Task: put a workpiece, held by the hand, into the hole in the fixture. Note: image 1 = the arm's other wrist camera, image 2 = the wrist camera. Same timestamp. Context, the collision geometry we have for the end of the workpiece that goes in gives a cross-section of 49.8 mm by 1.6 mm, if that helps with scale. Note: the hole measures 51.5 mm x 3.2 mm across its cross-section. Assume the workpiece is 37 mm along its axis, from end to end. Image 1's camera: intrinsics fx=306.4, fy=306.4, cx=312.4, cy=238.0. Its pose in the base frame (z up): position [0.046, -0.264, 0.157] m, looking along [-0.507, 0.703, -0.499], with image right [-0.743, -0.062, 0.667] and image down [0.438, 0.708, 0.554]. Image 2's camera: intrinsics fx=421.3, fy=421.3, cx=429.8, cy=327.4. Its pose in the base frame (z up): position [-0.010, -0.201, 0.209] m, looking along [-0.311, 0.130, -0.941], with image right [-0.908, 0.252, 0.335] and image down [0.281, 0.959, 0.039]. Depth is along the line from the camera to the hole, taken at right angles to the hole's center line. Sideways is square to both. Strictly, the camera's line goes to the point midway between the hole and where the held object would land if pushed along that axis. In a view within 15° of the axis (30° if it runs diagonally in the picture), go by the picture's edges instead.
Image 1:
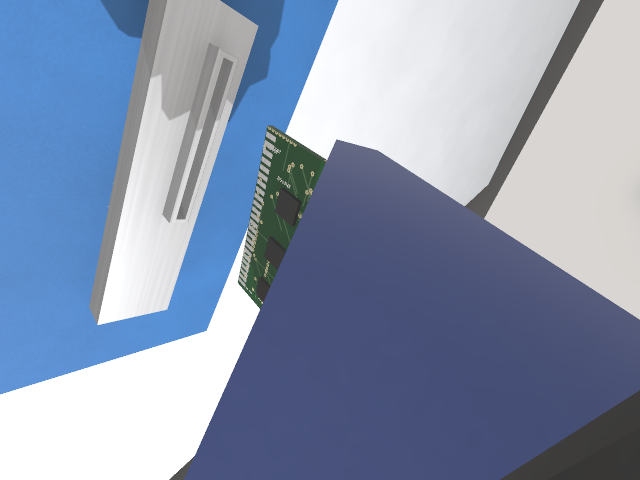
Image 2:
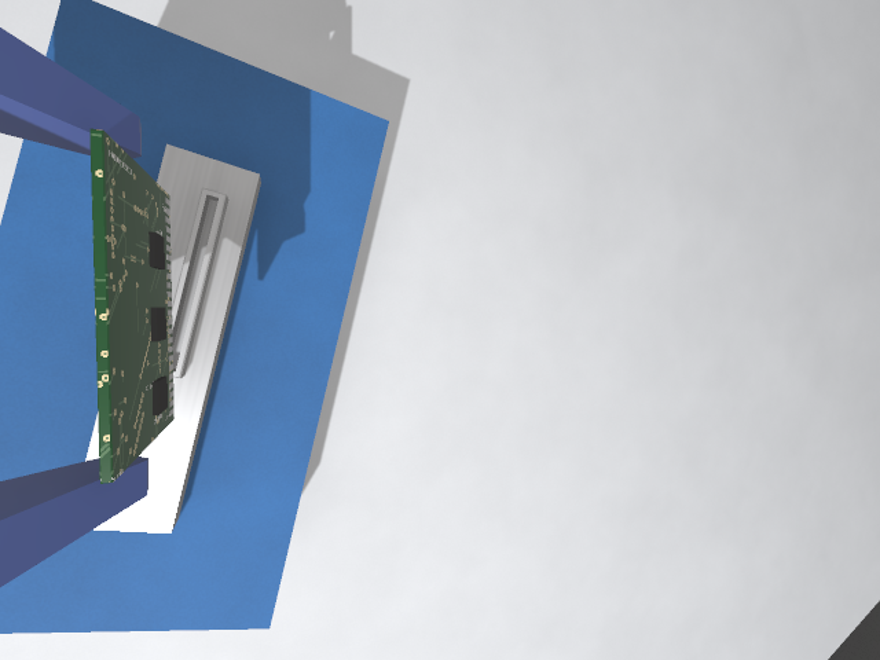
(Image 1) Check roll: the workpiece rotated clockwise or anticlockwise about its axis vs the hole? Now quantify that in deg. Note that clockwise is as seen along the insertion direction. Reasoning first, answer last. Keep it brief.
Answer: Across its leading end, its midline runs from [239, 280] to [269, 127]
Matched to the hole, that would run from [224, 284] to [286, 130]
So it's rolled about 13° anticlockwise
So: 13 degrees anticlockwise
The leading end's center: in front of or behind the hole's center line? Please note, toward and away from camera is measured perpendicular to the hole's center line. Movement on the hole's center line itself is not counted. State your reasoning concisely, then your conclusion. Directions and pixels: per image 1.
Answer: Leading end at [252, 216], hole at [202, 147]
Gap along the axis ≈ 28.4 mm
Pushed straight in, it lands at [201, 170]
Its miss has a component of 14.6 px away from the viewer
Scale that way ≈ 2.82 px/mm
Offset = 14.6 / 2.82 = 5.2 mm
So: behind
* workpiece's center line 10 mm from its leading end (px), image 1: [274, 236]
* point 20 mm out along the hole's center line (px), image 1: [237, 177]
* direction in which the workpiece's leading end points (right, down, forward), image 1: [-0.66, -0.56, 0.50]
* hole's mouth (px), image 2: [191, 282]
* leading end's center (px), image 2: [168, 308]
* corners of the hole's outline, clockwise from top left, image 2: [206, 194], [218, 197], [175, 372], [162, 369]
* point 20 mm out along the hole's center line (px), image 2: [174, 277]
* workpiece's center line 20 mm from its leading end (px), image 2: [139, 309]
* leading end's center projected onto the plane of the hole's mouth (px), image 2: [193, 308]
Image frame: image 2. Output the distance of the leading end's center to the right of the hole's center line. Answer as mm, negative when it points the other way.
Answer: 0.3
